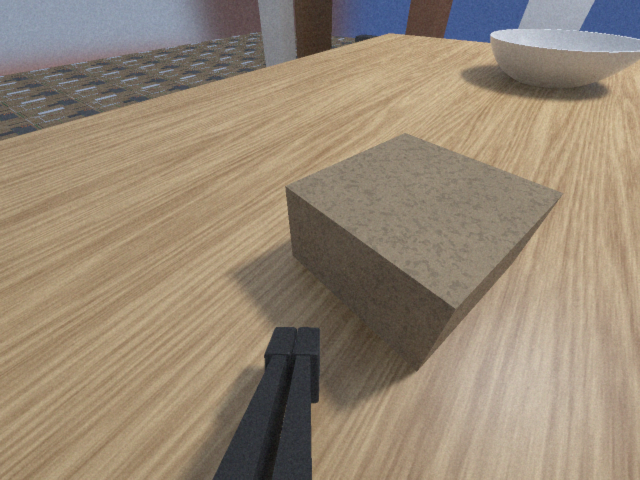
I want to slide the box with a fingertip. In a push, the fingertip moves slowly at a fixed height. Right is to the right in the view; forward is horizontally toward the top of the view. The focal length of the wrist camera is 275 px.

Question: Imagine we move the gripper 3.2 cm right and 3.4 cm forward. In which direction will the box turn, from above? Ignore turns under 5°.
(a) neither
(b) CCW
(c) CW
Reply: a

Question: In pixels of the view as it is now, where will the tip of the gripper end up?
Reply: [368, 276]

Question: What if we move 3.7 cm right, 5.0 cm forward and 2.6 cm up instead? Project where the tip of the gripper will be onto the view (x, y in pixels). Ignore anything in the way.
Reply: [384, 213]

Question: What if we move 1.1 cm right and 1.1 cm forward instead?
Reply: [324, 322]

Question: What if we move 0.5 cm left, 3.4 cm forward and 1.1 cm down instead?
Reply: [292, 292]
